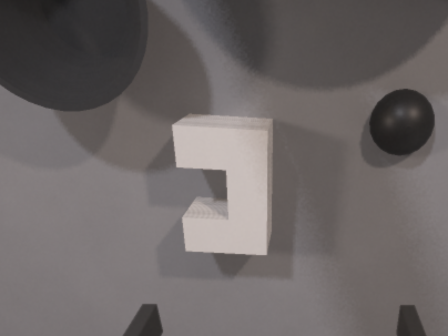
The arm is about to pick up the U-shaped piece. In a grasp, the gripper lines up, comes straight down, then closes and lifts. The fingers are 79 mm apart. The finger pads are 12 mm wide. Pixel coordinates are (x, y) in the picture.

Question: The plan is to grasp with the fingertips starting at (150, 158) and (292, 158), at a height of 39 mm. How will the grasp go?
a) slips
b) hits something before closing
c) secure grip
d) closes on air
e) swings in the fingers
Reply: d
